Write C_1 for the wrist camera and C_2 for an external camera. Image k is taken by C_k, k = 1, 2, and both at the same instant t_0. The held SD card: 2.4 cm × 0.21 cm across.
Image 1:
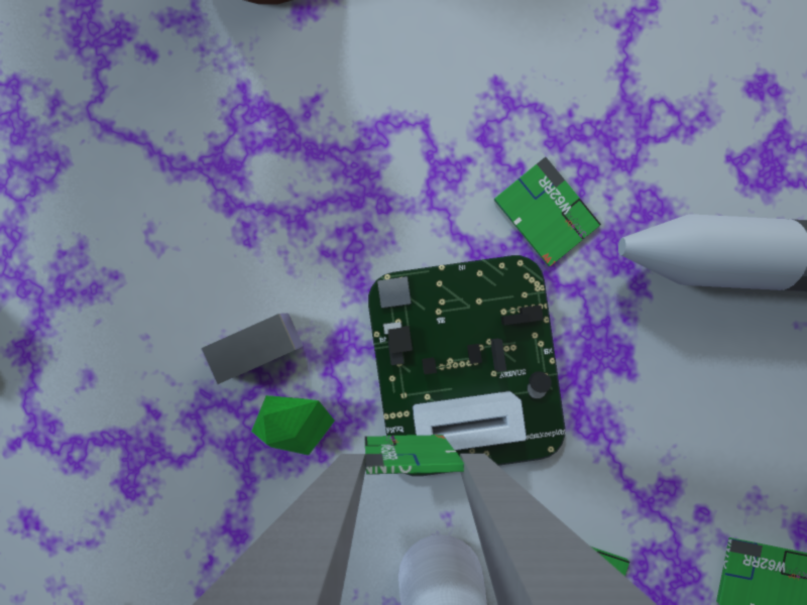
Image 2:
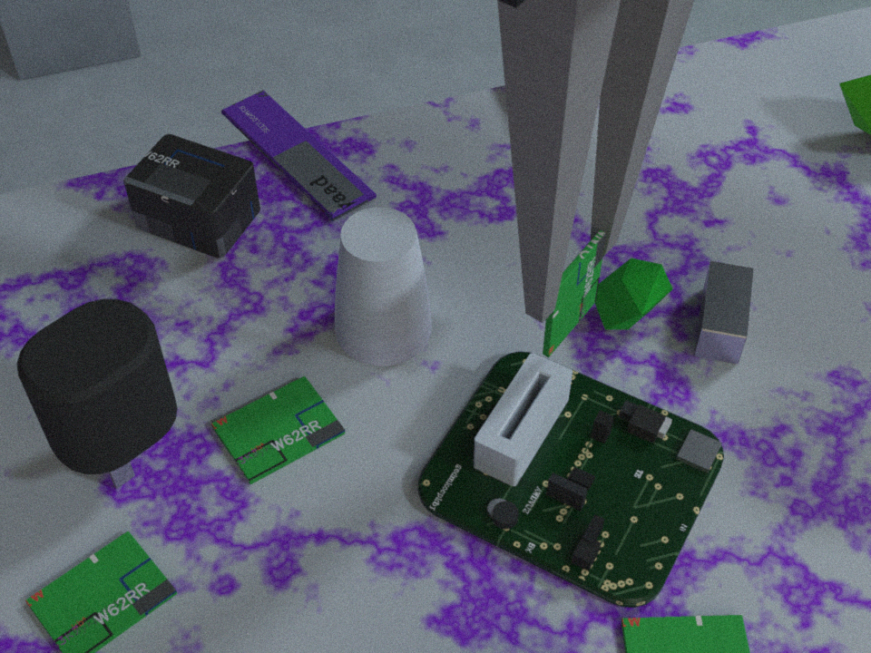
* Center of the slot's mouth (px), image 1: (469, 426)
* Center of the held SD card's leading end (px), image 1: (404, 438)
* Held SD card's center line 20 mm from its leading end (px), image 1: (410, 455)
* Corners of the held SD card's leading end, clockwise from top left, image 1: (364, 436), (443, 434), (443, 441), (364, 443)
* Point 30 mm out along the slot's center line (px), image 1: (484, 453)
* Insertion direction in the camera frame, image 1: [0.00, 0.00, 1.00]
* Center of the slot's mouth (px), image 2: (524, 404)
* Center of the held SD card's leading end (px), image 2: (569, 328)
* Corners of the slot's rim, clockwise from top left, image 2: (539, 371), (549, 376), (509, 438), (499, 434)
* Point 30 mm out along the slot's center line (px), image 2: (531, 338)
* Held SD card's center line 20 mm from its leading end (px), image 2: (574, 286)
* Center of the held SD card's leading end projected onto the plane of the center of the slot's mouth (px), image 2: (565, 355)
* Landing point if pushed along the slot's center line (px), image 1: (404, 428)
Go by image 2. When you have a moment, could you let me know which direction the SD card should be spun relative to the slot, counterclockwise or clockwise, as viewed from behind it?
Counterclockwise
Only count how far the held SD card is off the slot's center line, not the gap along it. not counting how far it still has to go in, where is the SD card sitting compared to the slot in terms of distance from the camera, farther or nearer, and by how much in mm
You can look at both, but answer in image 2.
farther, 19 mm
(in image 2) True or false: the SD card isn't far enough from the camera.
False
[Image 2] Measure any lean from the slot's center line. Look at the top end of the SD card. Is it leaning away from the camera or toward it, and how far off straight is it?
Toward the camera, 5.4 degrees
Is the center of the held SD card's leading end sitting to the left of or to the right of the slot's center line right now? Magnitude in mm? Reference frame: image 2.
10 mm right
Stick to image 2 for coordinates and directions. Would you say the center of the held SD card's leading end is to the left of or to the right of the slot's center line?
Right
